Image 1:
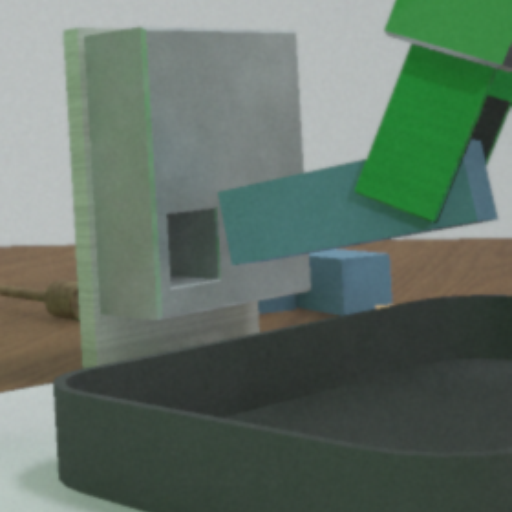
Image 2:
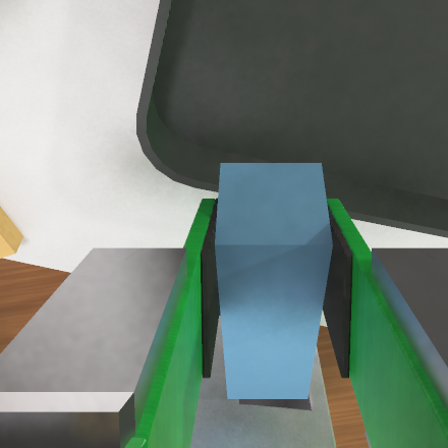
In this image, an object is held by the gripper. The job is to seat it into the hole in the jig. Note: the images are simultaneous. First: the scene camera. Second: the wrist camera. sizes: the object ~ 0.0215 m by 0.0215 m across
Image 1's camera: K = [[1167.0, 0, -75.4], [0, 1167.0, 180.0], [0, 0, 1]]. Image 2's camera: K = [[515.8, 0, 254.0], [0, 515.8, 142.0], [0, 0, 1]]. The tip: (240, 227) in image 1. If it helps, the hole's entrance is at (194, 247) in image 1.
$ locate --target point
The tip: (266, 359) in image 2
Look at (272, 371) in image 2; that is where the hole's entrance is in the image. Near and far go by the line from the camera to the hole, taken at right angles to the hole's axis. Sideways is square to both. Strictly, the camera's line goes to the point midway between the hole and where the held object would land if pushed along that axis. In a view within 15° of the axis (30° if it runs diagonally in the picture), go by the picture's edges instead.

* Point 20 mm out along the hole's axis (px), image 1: (249, 248)
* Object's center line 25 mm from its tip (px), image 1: (322, 211)
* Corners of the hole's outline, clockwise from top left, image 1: (167, 213), (216, 208), (220, 279), (172, 287)
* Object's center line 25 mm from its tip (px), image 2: (268, 313)
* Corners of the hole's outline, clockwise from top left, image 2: (236, 337), (301, 345), (312, 408), (239, 402)
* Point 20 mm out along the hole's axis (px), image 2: (291, 329)
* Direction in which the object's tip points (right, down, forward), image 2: [0.00, 0.75, 0.66]
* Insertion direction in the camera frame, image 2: [-0.25, 0.83, 0.49]
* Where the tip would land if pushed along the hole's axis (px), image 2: (255, 386)
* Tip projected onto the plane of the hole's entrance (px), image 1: (206, 227)
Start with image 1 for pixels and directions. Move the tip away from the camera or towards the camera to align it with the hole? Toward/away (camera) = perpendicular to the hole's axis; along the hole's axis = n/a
Towards
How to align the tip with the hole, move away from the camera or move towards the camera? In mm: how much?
5 mm towards
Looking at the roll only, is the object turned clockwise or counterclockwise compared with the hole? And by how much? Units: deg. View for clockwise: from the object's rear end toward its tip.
2° clockwise
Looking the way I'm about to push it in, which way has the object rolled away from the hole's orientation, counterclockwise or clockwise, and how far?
Clockwise, 2°.
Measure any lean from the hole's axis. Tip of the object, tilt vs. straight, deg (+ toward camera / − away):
14°
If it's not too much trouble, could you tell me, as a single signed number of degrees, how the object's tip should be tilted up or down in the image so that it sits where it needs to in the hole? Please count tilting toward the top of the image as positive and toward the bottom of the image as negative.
+12°
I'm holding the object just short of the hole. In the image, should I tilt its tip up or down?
Up
